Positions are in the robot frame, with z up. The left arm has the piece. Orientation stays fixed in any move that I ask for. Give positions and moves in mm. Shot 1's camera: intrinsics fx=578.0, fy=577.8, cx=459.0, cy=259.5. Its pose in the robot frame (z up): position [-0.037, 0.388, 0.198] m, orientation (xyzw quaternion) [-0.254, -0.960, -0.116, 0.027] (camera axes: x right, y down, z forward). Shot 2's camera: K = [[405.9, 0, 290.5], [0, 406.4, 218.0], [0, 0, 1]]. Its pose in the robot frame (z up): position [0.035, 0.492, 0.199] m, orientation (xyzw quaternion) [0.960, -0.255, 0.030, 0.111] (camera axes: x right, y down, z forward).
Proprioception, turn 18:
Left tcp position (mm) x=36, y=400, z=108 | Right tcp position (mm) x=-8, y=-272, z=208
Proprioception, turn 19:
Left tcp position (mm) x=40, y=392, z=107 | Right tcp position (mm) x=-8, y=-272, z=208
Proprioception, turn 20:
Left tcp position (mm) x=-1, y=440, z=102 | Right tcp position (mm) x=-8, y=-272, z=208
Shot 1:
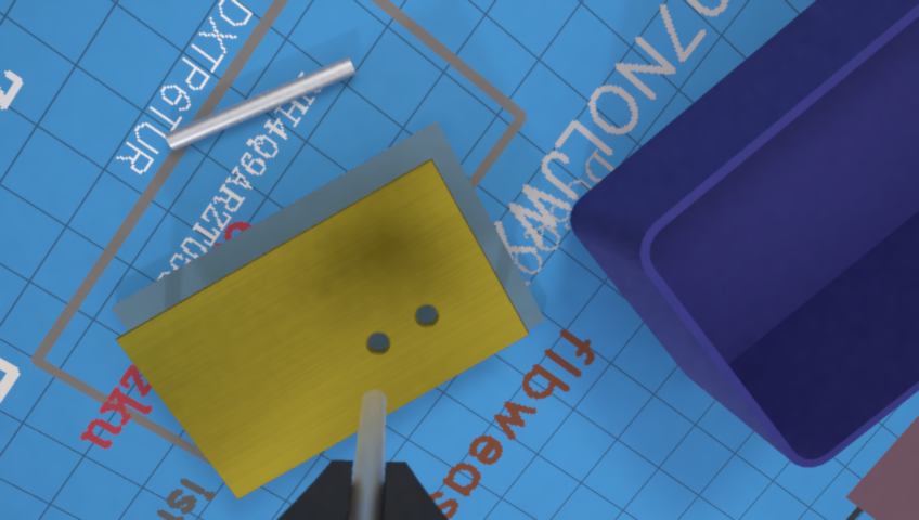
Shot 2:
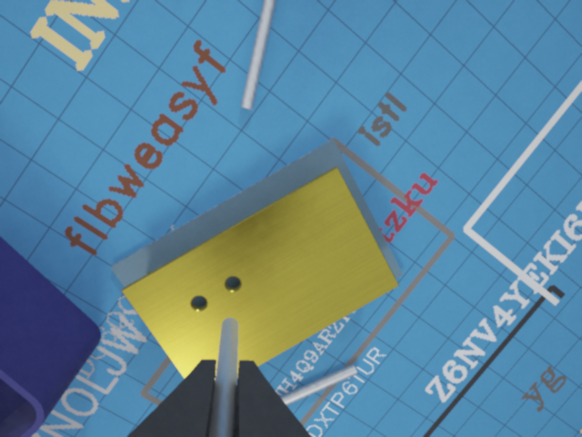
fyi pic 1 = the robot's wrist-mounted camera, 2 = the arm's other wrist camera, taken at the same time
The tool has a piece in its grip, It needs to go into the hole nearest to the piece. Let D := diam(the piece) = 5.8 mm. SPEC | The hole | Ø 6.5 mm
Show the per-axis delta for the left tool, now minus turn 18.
x=-37, y=40, z=-6
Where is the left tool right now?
x=-1, y=440, z=102
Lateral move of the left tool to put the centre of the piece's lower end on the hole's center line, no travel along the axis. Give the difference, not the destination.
x=0, y=0, z=0
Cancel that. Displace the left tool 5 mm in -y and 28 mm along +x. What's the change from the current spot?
x=28, y=-5, z=0
